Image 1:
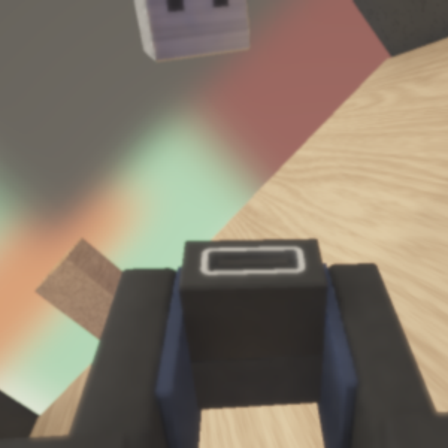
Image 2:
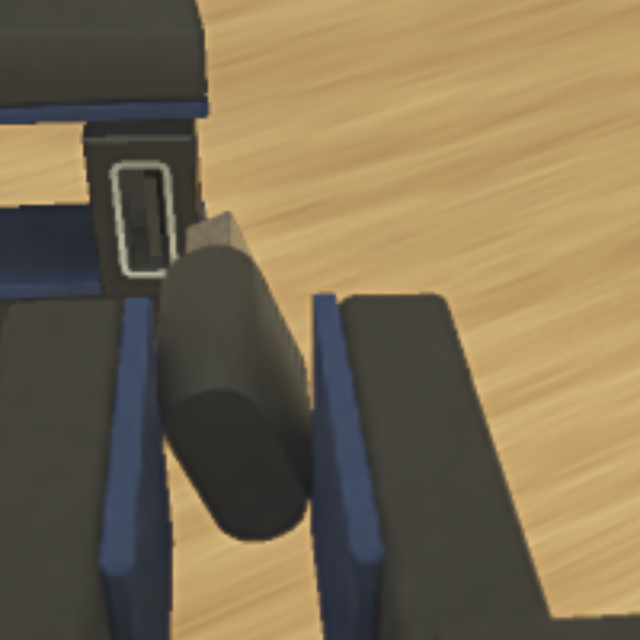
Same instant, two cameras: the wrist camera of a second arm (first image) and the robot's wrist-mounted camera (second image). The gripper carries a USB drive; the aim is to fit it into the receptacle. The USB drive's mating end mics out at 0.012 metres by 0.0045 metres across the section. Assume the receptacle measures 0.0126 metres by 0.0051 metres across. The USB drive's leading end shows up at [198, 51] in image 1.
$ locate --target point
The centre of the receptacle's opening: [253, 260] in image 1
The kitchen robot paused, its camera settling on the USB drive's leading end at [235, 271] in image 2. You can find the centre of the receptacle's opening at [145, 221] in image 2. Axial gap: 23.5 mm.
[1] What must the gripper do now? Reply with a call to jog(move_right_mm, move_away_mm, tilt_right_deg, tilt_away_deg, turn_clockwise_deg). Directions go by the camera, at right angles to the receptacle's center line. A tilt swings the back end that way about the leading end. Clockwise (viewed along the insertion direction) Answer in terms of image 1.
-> jog(5.0, -10.2, 2, 1, 23)

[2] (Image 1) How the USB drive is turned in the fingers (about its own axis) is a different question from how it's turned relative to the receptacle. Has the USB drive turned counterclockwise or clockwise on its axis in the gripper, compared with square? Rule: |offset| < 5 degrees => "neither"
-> Counterclockwise

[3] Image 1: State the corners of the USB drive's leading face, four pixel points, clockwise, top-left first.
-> [143, 52], [236, 40], [251, 49], [155, 62]

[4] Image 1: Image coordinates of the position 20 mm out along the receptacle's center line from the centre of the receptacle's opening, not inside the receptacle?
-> [246, 110]

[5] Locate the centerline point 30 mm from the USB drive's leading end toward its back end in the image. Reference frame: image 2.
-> [237, 440]

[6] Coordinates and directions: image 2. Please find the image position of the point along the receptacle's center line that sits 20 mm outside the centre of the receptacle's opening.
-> [138, 306]

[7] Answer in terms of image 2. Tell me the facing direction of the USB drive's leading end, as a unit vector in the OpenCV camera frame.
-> [-0.11, -0.59, 0.80]

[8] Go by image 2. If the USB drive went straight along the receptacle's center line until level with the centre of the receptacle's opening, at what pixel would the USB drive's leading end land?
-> [230, 174]

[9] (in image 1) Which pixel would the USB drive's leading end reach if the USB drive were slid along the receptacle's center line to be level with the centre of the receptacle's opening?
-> [215, 224]

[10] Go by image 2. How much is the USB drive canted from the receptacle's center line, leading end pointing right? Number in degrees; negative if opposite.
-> +1.2

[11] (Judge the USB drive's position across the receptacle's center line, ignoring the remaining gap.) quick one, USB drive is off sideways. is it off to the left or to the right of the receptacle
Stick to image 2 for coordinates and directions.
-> to the right

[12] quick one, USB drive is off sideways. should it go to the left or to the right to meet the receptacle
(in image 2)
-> to the left
